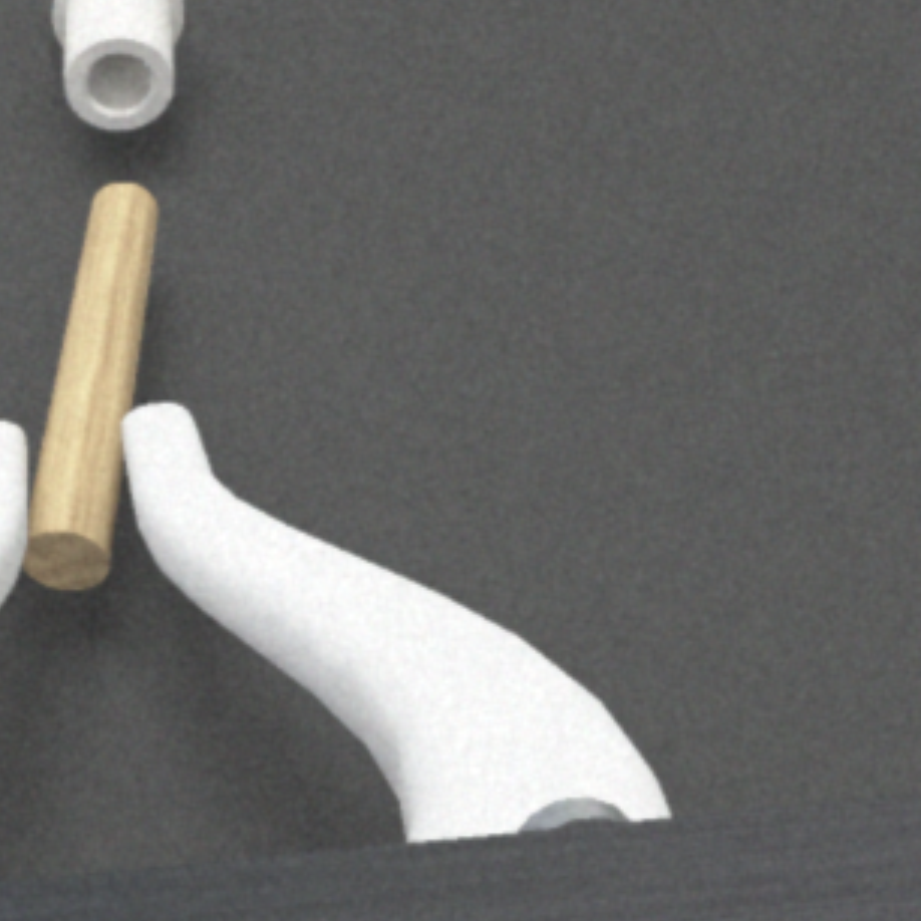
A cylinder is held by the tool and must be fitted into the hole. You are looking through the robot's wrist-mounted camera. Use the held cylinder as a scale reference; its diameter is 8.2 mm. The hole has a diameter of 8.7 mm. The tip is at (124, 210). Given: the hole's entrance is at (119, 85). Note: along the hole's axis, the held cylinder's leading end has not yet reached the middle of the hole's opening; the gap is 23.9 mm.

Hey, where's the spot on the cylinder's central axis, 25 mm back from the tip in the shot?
(102, 342)
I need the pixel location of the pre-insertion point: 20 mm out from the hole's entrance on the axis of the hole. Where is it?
(120, 168)
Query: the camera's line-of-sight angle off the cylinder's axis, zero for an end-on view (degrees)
35
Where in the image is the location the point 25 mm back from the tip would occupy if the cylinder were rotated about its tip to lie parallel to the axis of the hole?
(127, 345)
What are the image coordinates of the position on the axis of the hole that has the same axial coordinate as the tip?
(120, 186)
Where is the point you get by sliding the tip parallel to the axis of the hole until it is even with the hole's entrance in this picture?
(123, 107)
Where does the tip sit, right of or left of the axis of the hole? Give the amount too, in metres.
0.000 m
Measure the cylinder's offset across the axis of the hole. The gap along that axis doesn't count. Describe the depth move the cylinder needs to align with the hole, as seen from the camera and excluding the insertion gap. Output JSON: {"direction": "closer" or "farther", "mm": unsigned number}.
{"direction": "closer", "mm": 4}
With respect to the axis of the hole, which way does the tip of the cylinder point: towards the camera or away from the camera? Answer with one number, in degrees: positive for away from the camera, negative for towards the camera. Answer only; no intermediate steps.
1
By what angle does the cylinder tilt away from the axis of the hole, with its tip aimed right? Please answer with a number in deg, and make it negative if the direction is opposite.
6
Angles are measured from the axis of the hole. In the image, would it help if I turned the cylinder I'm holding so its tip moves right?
No
